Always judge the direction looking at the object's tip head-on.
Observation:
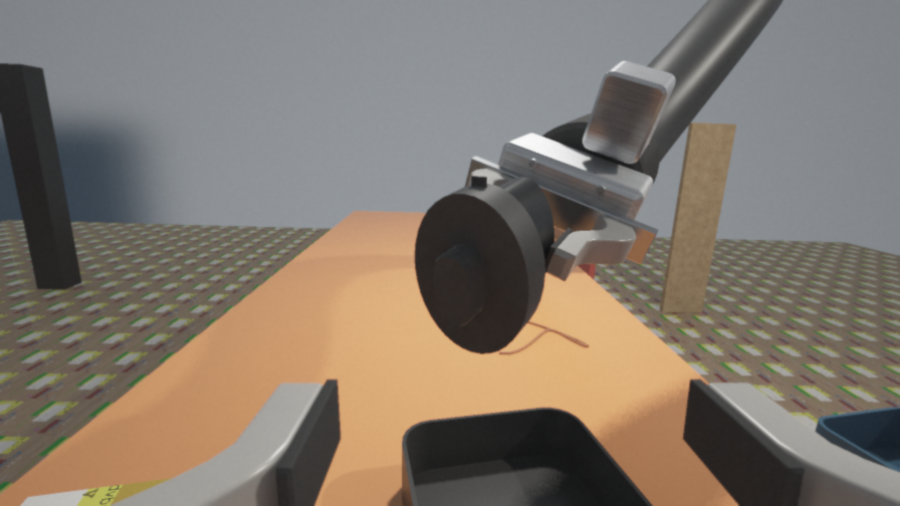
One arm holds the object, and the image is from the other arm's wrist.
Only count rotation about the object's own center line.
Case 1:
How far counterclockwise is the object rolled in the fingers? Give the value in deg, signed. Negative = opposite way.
18

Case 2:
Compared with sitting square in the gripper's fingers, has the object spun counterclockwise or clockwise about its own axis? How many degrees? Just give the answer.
18° counterclockwise
